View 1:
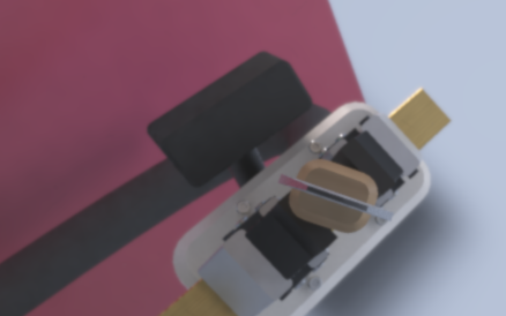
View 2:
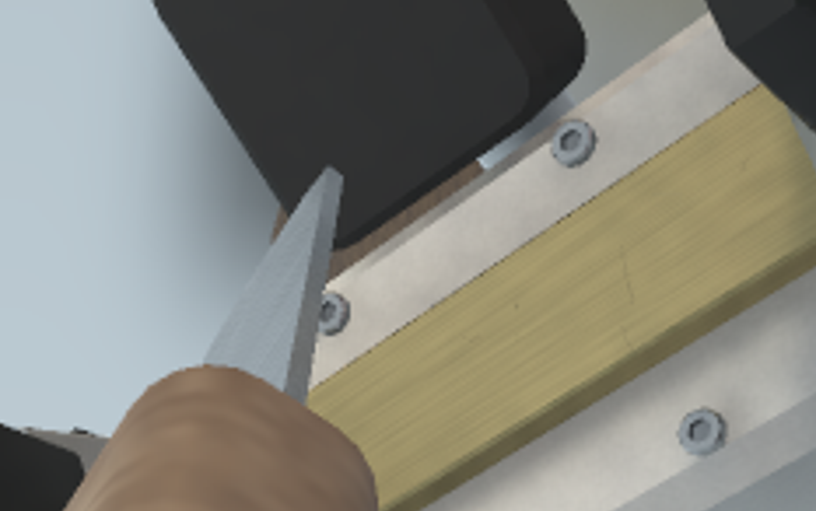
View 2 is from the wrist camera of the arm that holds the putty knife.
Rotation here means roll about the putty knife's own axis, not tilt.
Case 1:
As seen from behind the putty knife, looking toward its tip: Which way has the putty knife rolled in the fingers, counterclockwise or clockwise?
Clockwise
